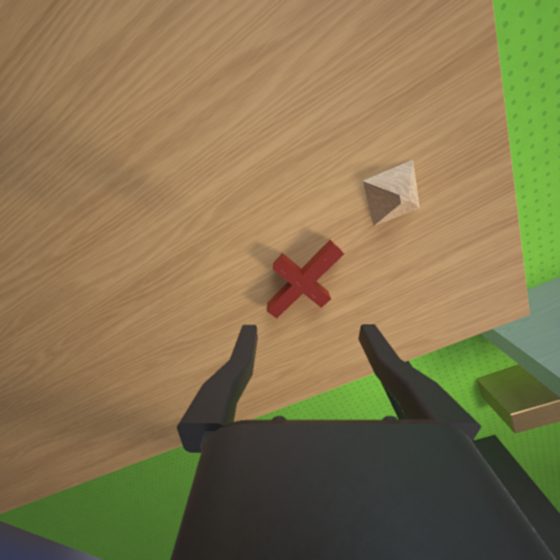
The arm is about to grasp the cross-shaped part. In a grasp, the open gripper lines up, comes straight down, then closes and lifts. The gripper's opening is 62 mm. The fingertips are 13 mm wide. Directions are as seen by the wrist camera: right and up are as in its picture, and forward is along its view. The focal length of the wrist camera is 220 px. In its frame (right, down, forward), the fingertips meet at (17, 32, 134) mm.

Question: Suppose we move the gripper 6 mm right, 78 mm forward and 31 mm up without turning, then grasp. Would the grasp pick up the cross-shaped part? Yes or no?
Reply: Yes

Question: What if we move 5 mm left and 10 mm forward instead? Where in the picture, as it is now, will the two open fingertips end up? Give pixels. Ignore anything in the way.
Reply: (251, 329) and (346, 329)

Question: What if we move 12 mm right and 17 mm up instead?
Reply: (277, 305) and (379, 305)
